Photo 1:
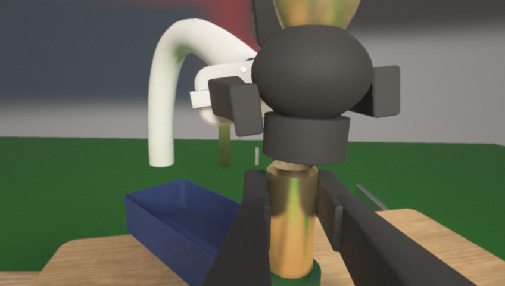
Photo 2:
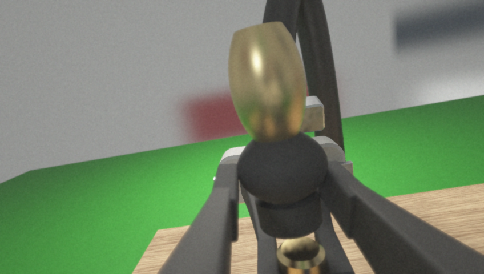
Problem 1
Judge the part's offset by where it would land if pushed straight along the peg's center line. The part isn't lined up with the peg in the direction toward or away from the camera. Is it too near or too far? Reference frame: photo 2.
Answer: Too far

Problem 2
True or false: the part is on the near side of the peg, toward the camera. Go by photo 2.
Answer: False

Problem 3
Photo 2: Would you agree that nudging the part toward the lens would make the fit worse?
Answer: No

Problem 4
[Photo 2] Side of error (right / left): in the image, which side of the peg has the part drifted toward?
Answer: Left

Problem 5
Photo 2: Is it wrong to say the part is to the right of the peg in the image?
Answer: Yes

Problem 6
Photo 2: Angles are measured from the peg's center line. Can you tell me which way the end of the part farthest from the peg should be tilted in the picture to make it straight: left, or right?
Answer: Right

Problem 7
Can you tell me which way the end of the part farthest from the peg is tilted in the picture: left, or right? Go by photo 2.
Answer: Left

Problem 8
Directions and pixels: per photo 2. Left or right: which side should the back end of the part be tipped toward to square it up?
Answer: Right
